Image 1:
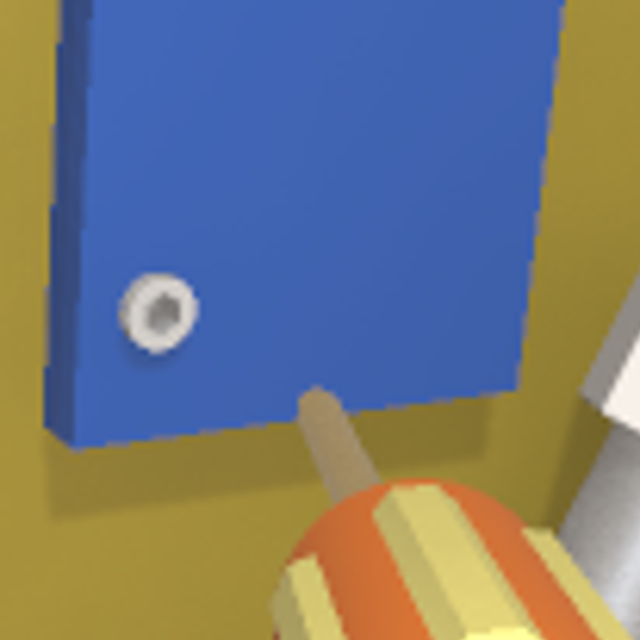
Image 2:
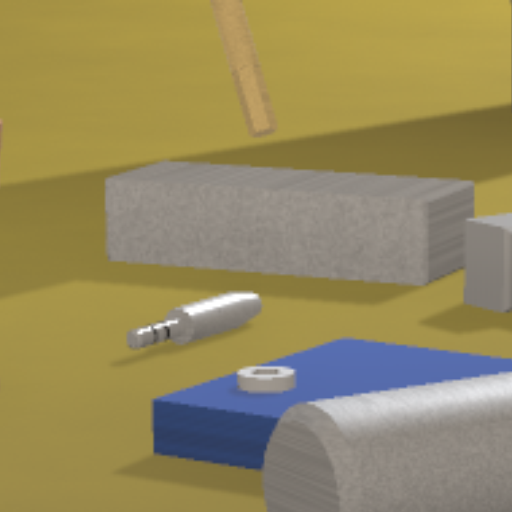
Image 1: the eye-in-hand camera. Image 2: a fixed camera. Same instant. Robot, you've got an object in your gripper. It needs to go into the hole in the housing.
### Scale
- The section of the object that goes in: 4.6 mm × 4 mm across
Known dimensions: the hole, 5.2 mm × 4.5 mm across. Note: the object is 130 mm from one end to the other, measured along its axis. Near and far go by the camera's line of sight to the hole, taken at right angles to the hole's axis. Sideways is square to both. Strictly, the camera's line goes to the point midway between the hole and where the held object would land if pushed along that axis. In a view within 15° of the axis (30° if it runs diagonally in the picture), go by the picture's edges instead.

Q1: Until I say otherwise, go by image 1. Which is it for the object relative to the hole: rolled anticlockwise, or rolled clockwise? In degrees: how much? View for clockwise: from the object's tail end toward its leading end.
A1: Can't tell exactly from this view: somewhere between 33° clockwise and 11° anticlockwise. A closer look or another angle would help.
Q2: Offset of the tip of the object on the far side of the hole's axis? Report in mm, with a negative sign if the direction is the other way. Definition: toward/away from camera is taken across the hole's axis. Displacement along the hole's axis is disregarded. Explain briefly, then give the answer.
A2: Image 1: leading end at (316, 407), hole at (162, 314)
Image 2: leading end at (264, 132), hole at (266, 371)
Let g be the gap along the axis, d the offset away from image 1's camera, and s the offset downward in image 1
s ≈ -0.9 mm
In image 1 it looks 18.7 mm out along the axis: 0.55 g + 0.84 d = 18.7
In image 2 it looks 36.0 mm out along the axis: 0.98 g - 0.2 d - 0.08 s = 36.0
Solving: g = 36.3 mm, d = -1.5 mm
Final answer: -1.5
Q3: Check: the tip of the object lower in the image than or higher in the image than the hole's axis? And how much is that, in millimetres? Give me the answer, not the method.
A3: Higher, 0.9 mm
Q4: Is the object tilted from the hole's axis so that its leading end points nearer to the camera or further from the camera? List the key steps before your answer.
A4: Leading end at (316, 407)
50 mm back along its center line: (368, 518)
If it were straight, that would be at (606, 599)
The difference has a component of 196.3 px nearer to the camera
At about 8.69 px/mm, that's 196.3 / 8.69 = 22.6 mm
Its tail end leans asin(22.6 / 50) = 27° that way, so its leading end points further from the camera
Final answer: Further
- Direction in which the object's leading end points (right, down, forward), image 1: [0.00, -0.25, 0.97]
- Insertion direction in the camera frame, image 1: [-0.43, -0.39, 0.81]
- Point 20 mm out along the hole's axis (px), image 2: (264, 243)
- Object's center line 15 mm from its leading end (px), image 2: (237, 39)
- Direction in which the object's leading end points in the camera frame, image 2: [0.28, 0.96, -0.09]
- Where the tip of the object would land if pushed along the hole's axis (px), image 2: (267, 369)
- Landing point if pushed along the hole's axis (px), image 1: (157, 302)
